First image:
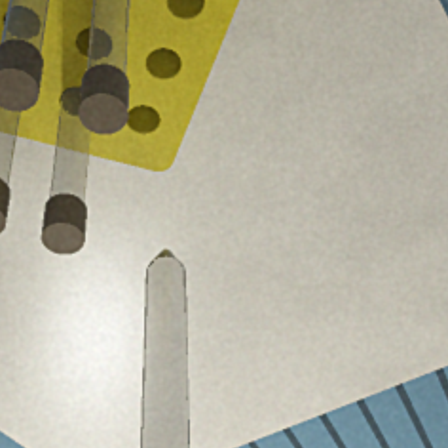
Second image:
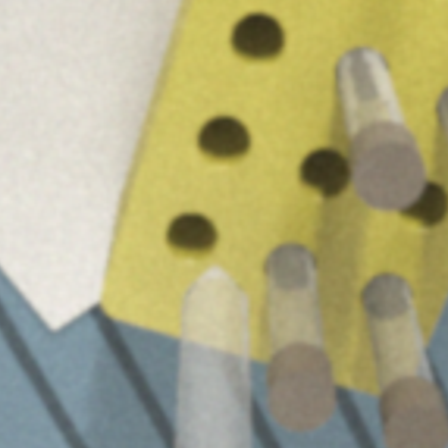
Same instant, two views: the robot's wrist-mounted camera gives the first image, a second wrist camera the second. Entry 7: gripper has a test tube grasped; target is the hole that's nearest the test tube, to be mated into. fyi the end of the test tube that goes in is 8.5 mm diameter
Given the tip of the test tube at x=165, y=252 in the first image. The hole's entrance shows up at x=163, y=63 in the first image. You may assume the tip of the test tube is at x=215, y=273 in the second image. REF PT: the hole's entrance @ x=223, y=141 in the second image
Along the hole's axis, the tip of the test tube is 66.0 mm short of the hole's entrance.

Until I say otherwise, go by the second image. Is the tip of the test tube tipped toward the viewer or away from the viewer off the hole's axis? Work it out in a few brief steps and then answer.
If it were straight, the test tube would be seen about 22° from end-on
It's seen about 33° from end-on
Its tail end leans 33 - 22 = 11° away from the viewer, so its tip points toward the viewer
So: toward

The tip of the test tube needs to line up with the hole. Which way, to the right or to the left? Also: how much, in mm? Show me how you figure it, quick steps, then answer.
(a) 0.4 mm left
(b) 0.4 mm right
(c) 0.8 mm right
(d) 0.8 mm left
Tip at x=215, y=273, hole at x=223, y=141
Gap along the axis ≈ 66.0 mm
Pushed straight in, it lands at x=219, y=125
Its miss has a component of 4.9 px to the left
Scale that way ≈ 5.84 px/mm
Offset = 4.9 / 5.84 = 0.8 mm
So: c

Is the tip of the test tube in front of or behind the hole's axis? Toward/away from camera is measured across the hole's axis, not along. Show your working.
The second image: tip at x=215, y=273, hole at x=223, y=141
The first image: tip at x=165, y=252, hole at x=163, y=63
Let g be the gap along the axis, d the offset away from the second image's camera, and s the offset to the right in the second image
s ≈ -0.8 mm
In the second image it looks 17.4 mm out along the axis: 0.3 g + 0.95 d = 17.4
In the first image it looks 39.1 mm out along the axis: 0.56 g - 0.83 d = 39.1
Solving: g = 66.1 mm, d = -2.5 mm
So: in front

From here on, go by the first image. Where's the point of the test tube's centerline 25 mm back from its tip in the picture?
x=165, y=325

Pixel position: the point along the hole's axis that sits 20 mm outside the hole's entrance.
x=163, y=111

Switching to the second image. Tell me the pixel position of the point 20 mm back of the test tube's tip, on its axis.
x=214, y=361

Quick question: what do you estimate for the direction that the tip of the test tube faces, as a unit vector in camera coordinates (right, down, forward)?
[-0.02, -0.60, 0.80]

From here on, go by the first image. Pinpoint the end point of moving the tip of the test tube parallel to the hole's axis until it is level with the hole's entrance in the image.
x=166, y=73
